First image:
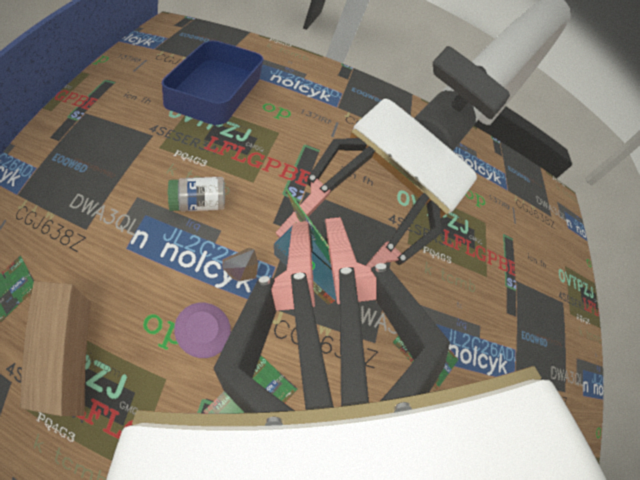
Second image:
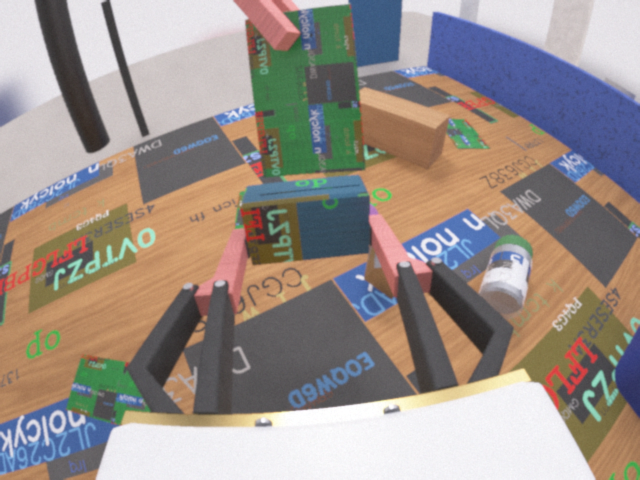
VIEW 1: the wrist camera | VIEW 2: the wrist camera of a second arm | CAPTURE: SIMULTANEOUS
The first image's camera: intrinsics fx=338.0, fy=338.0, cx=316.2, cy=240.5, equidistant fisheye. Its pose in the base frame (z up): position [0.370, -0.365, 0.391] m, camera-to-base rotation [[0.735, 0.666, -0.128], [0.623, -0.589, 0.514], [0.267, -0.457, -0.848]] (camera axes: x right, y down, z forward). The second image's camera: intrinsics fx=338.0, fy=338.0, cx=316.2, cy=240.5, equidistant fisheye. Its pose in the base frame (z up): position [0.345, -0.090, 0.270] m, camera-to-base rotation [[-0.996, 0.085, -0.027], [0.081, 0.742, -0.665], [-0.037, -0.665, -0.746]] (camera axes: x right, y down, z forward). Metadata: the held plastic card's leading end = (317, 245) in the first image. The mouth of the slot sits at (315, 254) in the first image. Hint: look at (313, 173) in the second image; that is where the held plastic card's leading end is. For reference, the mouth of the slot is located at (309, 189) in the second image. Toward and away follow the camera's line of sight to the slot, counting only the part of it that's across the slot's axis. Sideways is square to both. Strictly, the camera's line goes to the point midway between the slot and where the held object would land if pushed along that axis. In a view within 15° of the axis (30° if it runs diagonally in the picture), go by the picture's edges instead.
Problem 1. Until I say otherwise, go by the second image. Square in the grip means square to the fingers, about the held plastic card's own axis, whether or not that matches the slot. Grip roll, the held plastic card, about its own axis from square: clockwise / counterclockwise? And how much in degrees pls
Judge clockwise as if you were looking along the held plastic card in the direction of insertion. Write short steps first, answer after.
Across its tip, its midline runs from (265, 177) to (362, 170)
Square in the fingers, that would run from (277, 172) to (355, 175)
So it's rolled about 29° counterclockwise
=> counterclockwise, 29 deg

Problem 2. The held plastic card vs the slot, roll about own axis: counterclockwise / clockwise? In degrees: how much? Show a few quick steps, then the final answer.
Across its tip, its midline runs from (265, 177) to (362, 170)
Matched to the slot, that would run from (264, 179) to (362, 168)
So it's rolled about 12° clockwise
=> clockwise, 12 deg

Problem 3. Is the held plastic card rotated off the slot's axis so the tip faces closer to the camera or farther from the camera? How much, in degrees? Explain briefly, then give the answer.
If it were straight, the held plastic card would be seen about 68° from end-on
It's seen about 80° from end-on
Its back end leans 80 - 68 = 12° farther from the camera, so its tip points closer to the camera
=> closer, 12 deg

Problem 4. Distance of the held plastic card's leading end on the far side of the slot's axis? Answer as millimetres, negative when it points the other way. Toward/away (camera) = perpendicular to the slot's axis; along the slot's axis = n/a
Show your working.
The second image: tip at (313, 173), slot at (309, 189)
The first image: tip at (317, 245), slot at (315, 254)
Let g be the gap along the axis, d the offset away from the second image's camera, and s the offset to the right in the second image
s ≈ 2.6 mm
In the second image it looks 8.2 mm out along the axis: 0.91 g + 0.42 d = 8.2
In the first image it looks 7.1 mm out along the axis: 0.26 g - 0.9 d + 0.35 s = 7.1
Solving: g = 10.8 mm, d = -3.8 mm
=> -3.8
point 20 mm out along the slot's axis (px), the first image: (317, 247)
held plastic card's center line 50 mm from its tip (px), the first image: (316, 236)
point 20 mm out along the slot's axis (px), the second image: (306, 154)
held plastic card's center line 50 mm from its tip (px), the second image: (303, 77)
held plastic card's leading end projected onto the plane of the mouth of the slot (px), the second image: (314, 192)
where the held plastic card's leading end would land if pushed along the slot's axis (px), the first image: (316, 248)
